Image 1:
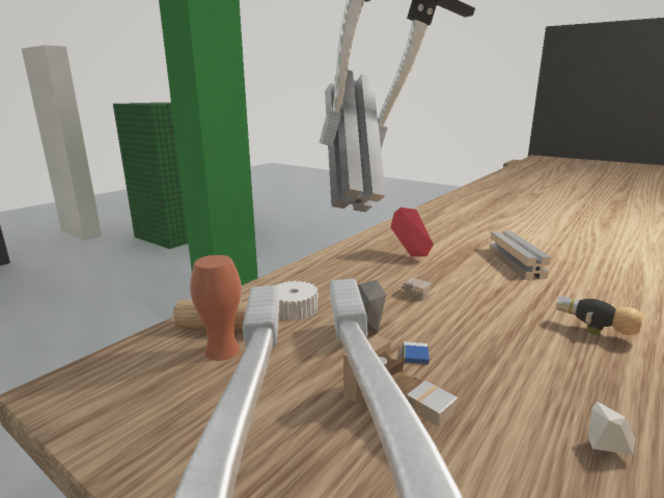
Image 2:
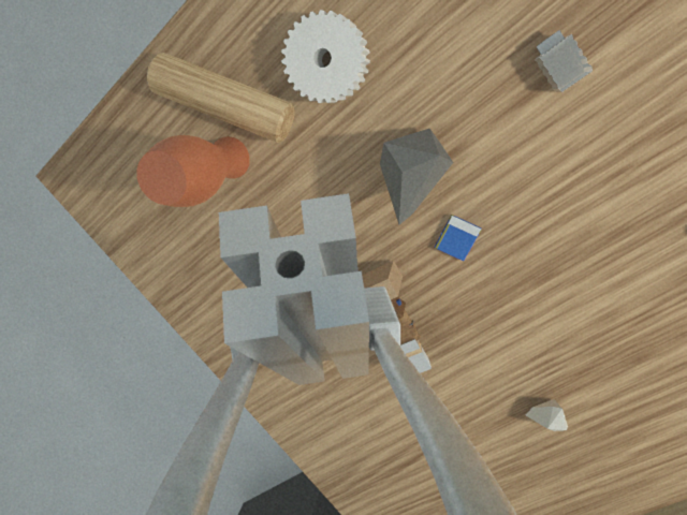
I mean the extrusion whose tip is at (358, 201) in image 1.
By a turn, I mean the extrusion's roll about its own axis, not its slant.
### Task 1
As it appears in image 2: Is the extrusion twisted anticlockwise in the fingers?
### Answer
Yes
